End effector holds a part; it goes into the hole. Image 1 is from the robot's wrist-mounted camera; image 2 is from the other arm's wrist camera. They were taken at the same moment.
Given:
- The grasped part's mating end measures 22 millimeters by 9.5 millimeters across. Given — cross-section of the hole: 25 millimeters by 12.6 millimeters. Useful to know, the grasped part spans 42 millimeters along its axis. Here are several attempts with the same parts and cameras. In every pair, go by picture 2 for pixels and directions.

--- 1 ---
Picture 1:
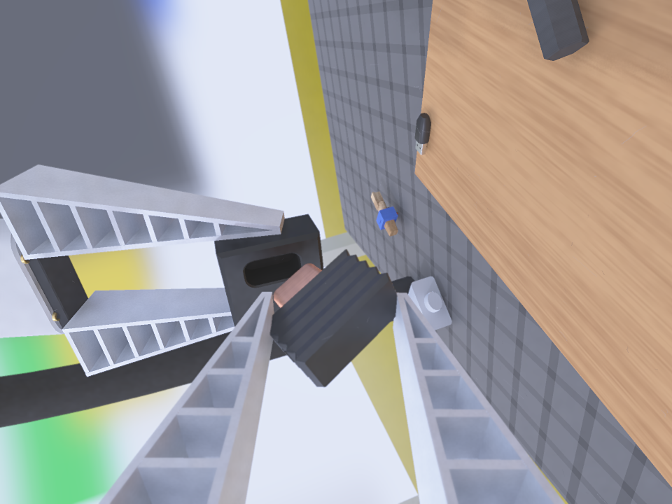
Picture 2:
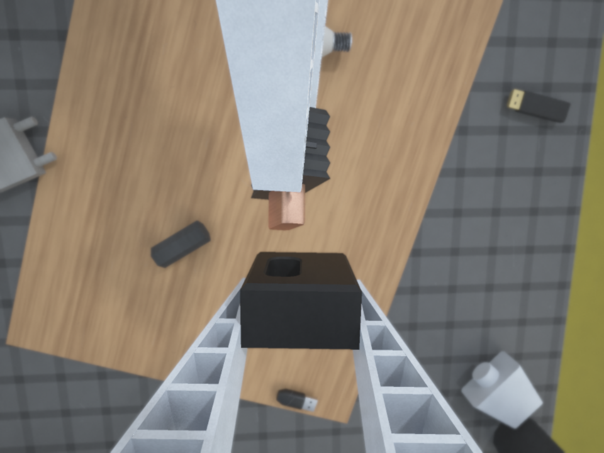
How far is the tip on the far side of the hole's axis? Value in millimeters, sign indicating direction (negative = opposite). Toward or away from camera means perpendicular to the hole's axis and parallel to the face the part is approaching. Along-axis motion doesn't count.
6.4
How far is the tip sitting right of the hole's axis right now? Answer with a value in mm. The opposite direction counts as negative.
0.7
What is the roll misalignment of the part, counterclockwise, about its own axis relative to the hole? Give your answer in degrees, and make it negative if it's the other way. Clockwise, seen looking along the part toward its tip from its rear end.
21.4
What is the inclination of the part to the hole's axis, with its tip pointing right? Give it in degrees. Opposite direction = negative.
-0.4
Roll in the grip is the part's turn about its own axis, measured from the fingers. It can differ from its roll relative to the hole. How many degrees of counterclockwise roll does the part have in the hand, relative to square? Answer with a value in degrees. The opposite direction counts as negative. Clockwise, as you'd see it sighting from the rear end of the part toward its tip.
27.6
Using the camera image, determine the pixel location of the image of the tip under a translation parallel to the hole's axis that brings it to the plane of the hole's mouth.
(285, 261)
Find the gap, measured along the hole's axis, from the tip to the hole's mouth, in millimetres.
14.1 mm

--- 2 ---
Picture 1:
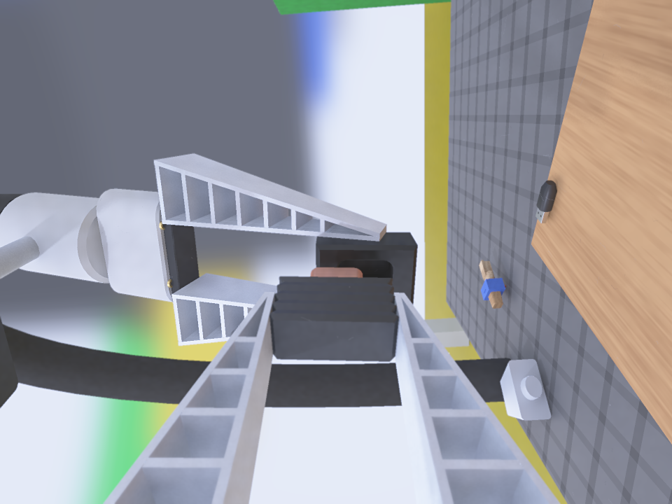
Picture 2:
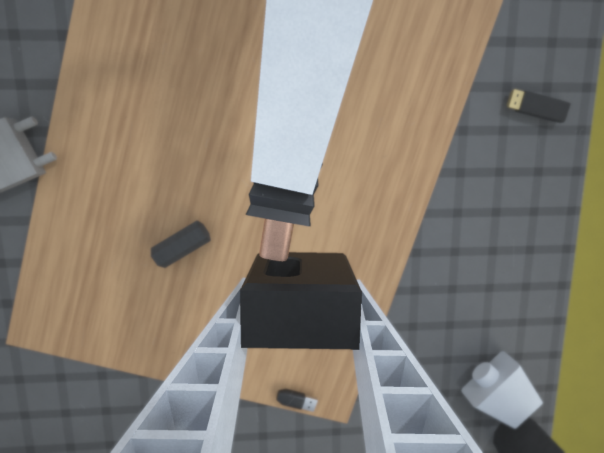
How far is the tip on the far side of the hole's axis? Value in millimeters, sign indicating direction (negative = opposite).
-13.0
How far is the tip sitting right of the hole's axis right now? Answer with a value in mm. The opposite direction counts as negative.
-3.2
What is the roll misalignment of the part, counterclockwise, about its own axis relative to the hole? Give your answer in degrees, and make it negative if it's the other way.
0.0
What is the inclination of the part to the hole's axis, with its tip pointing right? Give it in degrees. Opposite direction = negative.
-9.4
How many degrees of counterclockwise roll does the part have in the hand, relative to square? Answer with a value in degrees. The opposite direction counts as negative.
0.1
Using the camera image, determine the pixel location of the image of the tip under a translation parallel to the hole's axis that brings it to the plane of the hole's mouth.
(274, 276)
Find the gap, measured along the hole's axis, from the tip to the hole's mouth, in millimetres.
9.2 mm

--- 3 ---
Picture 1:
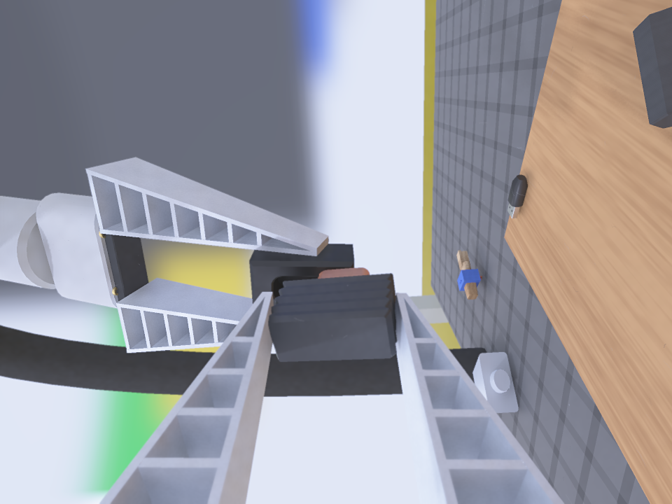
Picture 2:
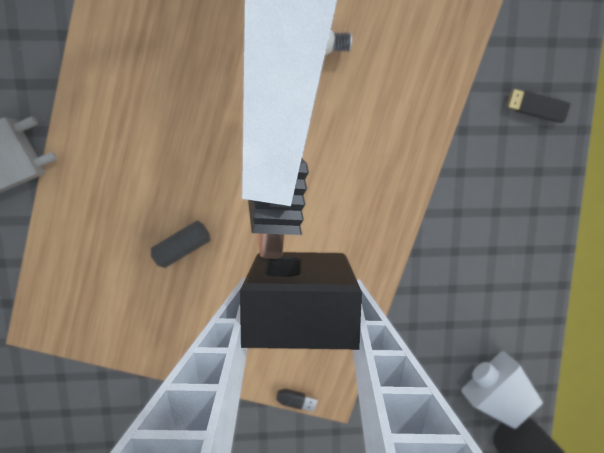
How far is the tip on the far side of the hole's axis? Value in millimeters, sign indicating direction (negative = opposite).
19.5
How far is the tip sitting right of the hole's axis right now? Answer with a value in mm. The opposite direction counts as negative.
-5.9
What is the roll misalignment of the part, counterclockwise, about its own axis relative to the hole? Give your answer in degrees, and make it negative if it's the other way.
10.2
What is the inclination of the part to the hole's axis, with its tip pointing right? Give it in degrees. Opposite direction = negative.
-4.4
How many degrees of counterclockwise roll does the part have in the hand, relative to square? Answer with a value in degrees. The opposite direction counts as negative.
10.6
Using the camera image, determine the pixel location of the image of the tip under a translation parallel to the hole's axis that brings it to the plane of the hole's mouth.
(269, 253)
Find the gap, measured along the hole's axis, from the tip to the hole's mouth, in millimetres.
2.0 mm
